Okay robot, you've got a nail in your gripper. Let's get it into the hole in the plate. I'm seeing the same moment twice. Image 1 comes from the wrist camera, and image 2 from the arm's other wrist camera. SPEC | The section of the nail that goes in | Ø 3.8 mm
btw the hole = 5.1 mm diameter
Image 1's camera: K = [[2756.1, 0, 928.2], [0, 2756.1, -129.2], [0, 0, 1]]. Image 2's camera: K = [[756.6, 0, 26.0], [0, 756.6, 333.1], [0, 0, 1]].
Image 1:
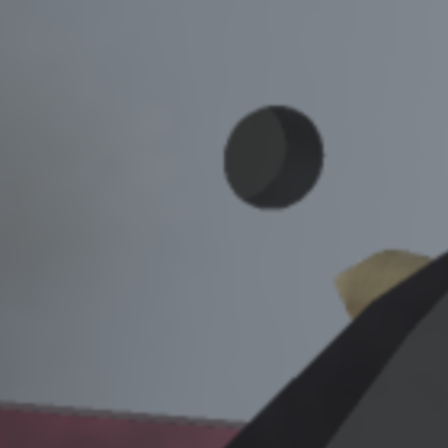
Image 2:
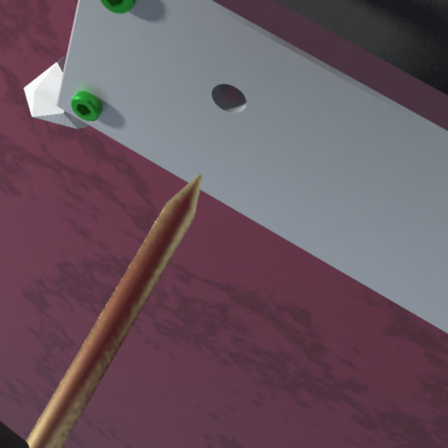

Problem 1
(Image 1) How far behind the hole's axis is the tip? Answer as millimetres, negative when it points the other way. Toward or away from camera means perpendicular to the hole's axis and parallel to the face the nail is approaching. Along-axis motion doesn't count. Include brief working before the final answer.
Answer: Image 1: tip at [339, 280], hole at [274, 157]
Image 2: tip at [200, 175], hole at [228, 98]
Let g be the gap along the axis, d the offset away from image 1's camera, and s the offset downward in image 1
s ≈ 4.5 mm
In image 1 it looks 4.0 mm out along the axis: 0.37 g + 0.93 d - 0.04 s = 4.0
In image 2 it looks 9.3 mm out along the axis: 0.77 g - 0.07 d - 0.64 s = 9.3
Solving: g = 15.7 mm, d = -1.7 mm
=> -1.7
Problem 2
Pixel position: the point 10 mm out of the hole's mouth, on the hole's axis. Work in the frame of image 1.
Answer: [354, 177]
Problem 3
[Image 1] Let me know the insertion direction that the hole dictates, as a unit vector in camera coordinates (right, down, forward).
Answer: [-0.56, 0.00, 0.83]
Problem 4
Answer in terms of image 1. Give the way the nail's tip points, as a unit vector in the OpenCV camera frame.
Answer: [-0.54, 0.02, 0.84]
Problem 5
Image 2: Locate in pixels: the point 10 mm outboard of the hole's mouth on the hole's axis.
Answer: [195, 151]
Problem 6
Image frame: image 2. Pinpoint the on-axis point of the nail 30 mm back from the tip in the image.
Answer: [84, 376]
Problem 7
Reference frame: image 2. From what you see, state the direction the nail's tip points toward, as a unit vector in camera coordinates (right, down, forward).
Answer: [0.50, -0.81, 0.29]
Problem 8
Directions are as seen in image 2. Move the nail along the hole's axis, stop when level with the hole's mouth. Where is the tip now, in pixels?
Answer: [255, 87]
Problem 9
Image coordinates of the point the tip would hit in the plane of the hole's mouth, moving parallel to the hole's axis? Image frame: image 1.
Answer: [213, 239]
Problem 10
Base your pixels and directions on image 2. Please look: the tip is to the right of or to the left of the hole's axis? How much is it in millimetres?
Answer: right, 2.2 mm
